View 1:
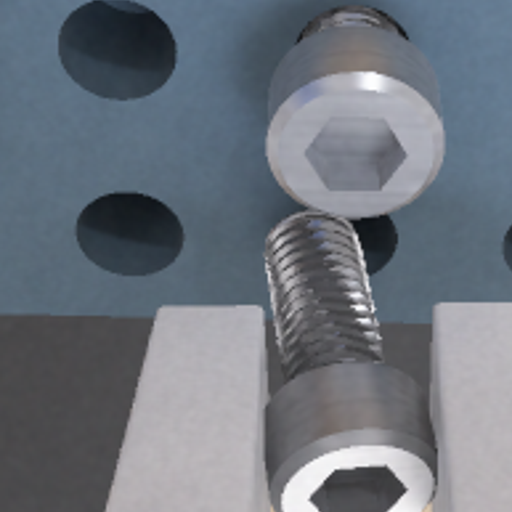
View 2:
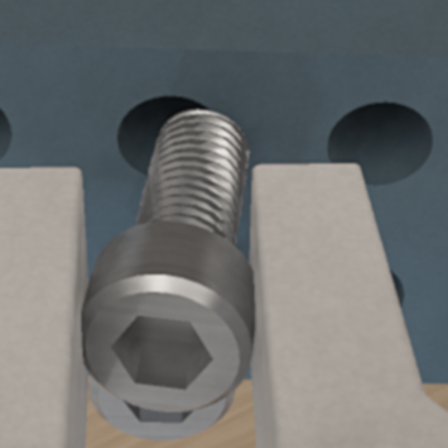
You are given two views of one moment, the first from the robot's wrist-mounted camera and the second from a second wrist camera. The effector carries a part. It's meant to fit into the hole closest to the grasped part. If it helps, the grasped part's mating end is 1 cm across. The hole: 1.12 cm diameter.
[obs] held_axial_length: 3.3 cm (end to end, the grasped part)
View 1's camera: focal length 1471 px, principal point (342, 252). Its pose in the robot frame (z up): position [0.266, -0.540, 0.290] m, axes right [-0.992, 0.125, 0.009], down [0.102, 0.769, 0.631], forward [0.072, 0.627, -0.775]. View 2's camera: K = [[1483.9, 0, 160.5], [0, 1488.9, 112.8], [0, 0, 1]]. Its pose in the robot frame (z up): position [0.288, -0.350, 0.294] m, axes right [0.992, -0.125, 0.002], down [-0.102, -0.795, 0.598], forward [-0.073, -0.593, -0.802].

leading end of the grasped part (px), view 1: (310, 242)
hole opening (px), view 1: (343, 240)
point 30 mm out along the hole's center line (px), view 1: (347, 452)
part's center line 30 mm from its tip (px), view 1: (353, 471)
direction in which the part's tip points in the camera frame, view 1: [-0.14, -0.68, 0.71]
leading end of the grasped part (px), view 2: (203, 147)
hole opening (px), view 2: (169, 138)
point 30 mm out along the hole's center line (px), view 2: (172, 345)
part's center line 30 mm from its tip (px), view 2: (165, 333)
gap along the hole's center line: 0.9 mm
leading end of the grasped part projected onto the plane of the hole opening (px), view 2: (202, 142)
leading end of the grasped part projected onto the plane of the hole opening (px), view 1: (310, 236)
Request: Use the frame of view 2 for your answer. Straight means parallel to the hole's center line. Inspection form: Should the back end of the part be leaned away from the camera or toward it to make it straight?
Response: The back end should be leaned 5° away from the camera.
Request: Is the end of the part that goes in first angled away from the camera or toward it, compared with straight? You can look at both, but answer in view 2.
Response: away
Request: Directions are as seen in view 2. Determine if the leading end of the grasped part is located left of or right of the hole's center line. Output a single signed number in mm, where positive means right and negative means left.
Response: 3.5
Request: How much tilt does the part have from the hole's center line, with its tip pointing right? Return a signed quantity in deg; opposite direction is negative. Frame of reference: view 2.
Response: 8
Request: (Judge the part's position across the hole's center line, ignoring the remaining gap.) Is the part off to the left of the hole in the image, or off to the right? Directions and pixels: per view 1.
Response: It's off to the left.
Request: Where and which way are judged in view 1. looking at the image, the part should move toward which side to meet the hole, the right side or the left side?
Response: the right side
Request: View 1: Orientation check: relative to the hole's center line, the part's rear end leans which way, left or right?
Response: right
